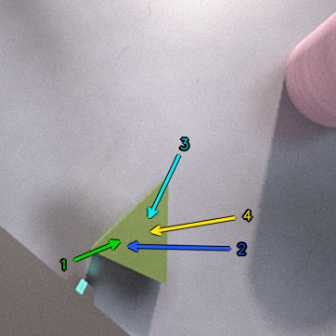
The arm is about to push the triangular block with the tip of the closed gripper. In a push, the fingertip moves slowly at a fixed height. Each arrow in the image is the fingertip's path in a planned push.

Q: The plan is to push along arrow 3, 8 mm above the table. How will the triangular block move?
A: It slides along with almost no turn.

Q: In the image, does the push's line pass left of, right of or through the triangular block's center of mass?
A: Through it

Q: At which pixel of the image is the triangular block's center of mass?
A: (141, 233)

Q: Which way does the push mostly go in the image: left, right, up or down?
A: down

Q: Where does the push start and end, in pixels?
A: From (178, 155) to (149, 216)
